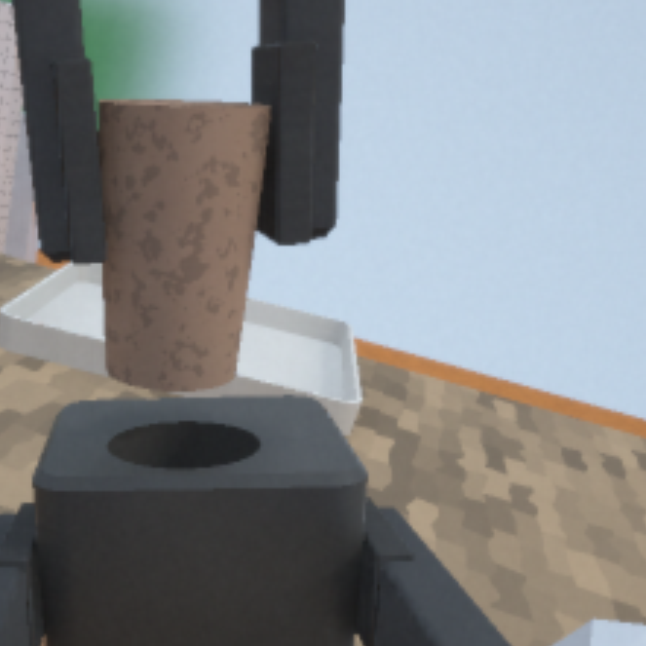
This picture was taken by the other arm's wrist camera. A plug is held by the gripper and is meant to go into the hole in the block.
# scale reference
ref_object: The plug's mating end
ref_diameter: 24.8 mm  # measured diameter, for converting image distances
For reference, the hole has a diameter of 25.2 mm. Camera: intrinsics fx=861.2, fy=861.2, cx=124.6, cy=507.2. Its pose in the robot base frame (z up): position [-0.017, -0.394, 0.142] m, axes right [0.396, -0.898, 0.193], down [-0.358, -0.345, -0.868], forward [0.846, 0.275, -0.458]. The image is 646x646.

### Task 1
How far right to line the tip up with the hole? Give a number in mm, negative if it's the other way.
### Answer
2.1
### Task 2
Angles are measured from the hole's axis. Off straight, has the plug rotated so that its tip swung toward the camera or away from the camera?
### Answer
Away from the camera
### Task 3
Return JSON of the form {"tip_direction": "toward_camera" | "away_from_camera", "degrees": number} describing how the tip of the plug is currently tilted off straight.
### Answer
{"tip_direction": "away_from_camera", "degrees": 5}
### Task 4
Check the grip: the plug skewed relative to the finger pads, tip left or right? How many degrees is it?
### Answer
left, 5°
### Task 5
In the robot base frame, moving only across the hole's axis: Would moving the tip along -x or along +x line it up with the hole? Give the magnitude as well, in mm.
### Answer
-x, 11.2 mm
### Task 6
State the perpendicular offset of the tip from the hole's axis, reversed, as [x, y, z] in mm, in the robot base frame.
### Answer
[-11.2, -6.1, 1.6]
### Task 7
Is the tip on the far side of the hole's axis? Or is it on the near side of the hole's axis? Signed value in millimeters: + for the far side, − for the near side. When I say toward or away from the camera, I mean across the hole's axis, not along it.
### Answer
12.7
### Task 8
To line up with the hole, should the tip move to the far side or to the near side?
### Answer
near side
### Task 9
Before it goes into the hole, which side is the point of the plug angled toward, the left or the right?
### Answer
It's angled toward the left.
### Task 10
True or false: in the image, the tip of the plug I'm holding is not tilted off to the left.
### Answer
False
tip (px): [170, 369]
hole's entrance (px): [183, 443]
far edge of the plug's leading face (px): [171, 350]
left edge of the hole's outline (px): [107, 444]
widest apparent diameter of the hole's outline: 154 px
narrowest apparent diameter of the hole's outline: 47 px
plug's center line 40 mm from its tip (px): [183, 117]
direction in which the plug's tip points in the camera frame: [-0.02, 0.89, 0.46]
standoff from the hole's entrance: 9.3 mm
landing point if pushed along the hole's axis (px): [171, 421]
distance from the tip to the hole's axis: 12.9 mm
